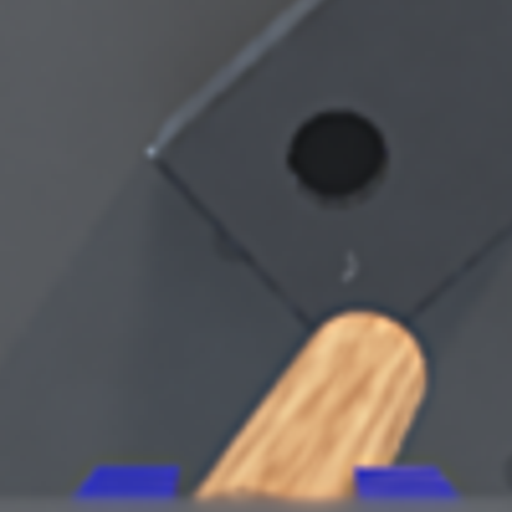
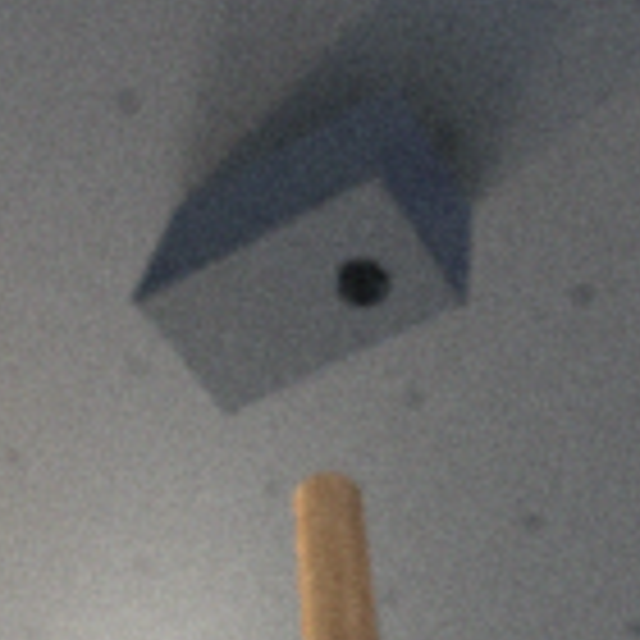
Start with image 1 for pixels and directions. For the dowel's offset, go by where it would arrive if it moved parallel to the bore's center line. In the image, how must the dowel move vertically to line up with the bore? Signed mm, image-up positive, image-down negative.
+7.2 mm
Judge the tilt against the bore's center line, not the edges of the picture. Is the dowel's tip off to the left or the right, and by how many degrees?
The right, 10°
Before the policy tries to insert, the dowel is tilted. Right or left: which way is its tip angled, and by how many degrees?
Right, 10 degrees
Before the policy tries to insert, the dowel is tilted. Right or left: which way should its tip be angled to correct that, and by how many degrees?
Left, 10 degrees
